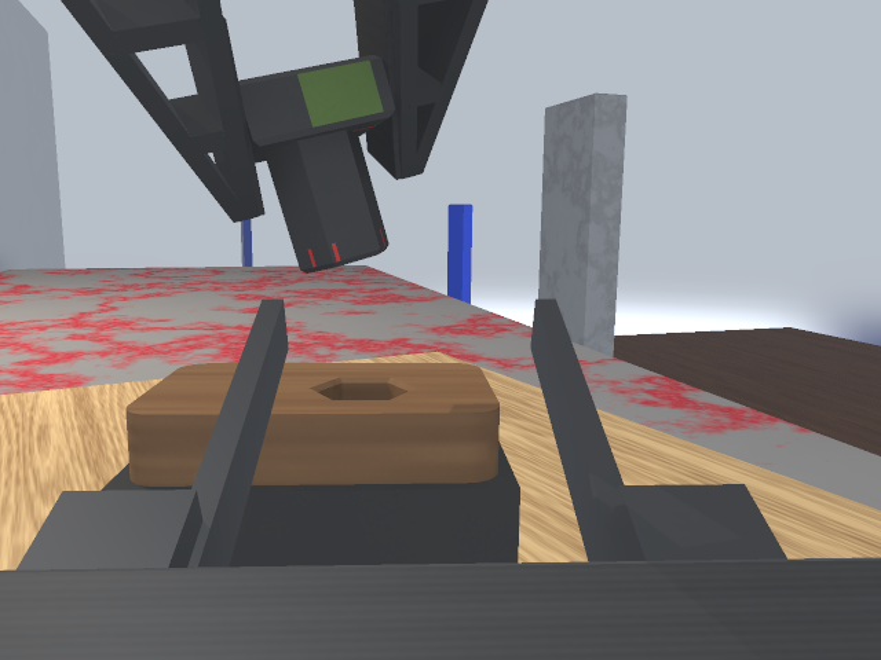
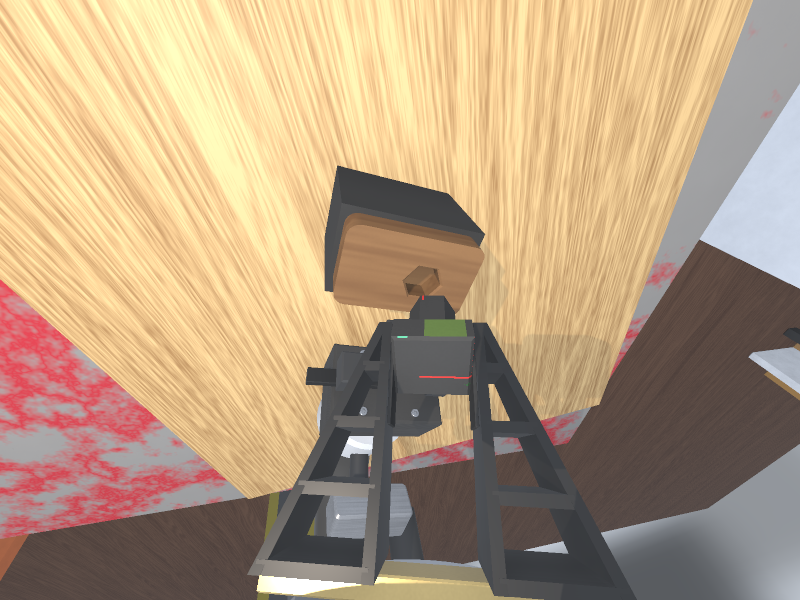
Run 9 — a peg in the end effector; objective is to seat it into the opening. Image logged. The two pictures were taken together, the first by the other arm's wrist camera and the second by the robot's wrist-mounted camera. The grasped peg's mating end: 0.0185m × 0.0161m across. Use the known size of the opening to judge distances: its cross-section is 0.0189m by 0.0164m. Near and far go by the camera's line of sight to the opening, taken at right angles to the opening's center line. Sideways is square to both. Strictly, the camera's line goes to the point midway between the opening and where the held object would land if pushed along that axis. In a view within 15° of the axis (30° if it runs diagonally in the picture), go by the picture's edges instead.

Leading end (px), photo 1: [347, 261]
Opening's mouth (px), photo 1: [363, 387]
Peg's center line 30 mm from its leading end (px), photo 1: [301, 106]
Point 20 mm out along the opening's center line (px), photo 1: [362, 287]
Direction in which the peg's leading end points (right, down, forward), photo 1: [0.26, 0.95, 0.18]
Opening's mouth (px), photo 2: [423, 283]
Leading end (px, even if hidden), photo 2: [432, 310]
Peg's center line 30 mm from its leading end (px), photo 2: [432, 360]
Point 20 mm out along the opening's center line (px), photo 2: [434, 308]
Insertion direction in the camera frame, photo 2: [-0.18, -0.59, 0.79]
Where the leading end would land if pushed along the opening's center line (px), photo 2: [418, 278]
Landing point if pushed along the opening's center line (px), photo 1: [348, 385]

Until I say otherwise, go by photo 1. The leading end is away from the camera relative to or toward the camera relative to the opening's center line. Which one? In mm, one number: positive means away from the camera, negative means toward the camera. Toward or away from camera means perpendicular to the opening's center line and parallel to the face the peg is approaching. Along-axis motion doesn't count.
2.5

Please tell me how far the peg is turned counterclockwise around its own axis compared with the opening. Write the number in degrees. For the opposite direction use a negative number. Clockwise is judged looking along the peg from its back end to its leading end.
20

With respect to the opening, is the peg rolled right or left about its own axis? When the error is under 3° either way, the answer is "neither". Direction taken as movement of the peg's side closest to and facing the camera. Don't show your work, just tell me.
Right

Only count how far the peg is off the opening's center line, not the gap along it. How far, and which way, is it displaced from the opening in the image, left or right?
3.0 mm left

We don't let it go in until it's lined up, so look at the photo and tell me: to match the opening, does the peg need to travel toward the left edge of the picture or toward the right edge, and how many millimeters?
Toward the right edge, 3.0 mm

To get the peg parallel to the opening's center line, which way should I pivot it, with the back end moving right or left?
Right
